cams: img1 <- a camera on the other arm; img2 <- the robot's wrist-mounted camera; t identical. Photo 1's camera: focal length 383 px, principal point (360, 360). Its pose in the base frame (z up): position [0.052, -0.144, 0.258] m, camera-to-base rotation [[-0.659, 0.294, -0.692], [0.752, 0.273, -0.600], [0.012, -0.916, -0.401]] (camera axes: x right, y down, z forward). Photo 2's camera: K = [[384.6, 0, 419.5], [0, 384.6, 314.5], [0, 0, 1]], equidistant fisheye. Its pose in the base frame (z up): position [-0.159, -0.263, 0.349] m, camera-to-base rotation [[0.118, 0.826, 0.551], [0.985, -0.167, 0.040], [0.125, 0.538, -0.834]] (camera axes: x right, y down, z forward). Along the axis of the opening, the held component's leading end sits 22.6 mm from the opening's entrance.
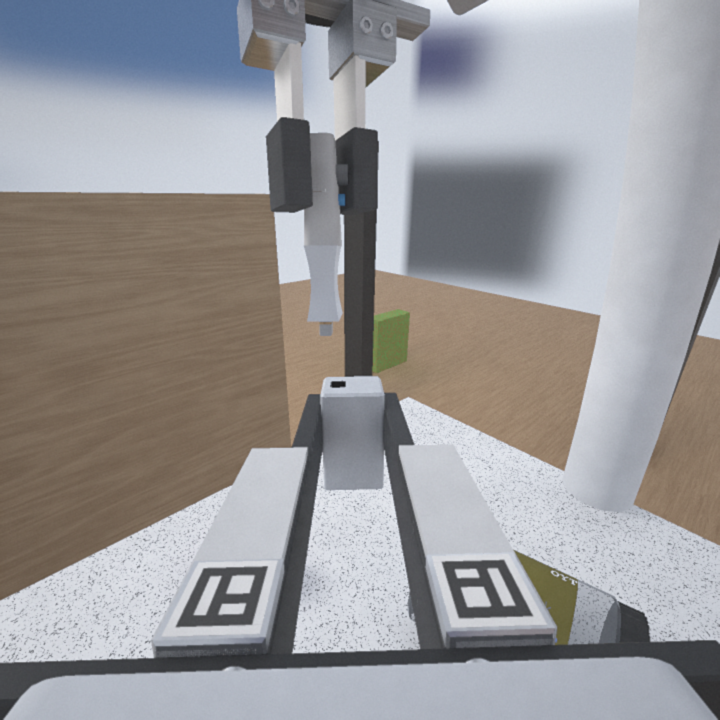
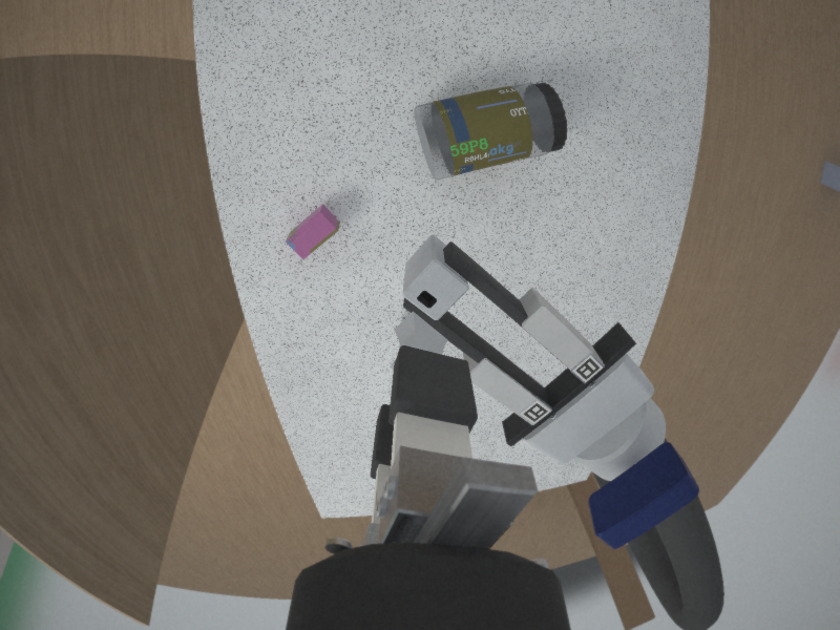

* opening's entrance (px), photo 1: (338, 384)
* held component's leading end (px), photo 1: (326, 334)
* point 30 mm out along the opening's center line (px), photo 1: (336, 316)
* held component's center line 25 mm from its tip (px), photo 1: (324, 274)
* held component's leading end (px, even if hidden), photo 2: (421, 326)
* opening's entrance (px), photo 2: (427, 299)
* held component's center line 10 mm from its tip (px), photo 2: (421, 338)
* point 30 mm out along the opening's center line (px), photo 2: (428, 328)
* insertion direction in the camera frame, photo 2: [0.00, -0.47, 0.88]
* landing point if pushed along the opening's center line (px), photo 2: (421, 305)
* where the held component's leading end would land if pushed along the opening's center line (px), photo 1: (328, 384)
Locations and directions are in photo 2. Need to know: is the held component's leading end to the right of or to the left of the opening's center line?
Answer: left
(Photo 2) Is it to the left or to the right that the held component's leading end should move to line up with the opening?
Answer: right
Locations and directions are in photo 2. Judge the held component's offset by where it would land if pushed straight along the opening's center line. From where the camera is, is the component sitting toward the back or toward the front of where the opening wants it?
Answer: back
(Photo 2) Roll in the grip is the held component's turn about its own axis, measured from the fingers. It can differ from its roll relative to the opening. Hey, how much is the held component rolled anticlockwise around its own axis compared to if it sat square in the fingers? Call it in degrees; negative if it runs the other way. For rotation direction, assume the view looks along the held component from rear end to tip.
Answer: -27
